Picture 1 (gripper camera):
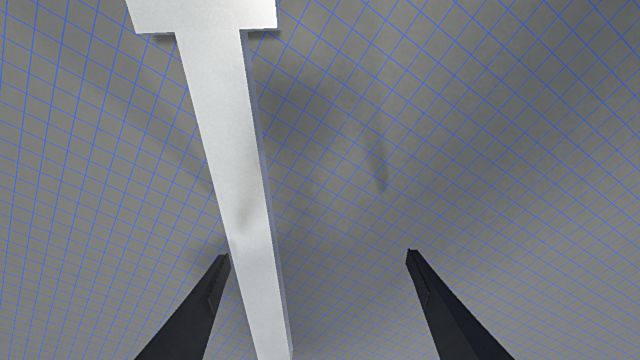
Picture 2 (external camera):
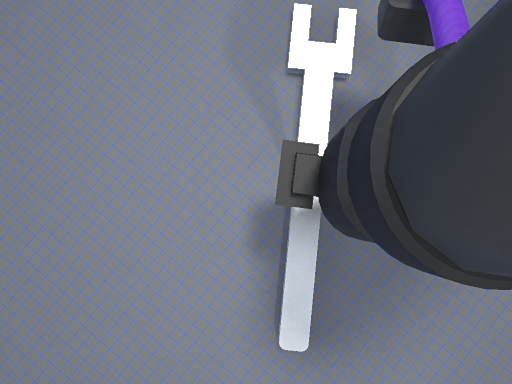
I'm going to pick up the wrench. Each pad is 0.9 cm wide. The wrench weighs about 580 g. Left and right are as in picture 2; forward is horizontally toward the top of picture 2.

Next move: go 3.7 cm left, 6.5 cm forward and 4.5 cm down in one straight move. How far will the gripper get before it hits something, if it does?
About 4.7 cm
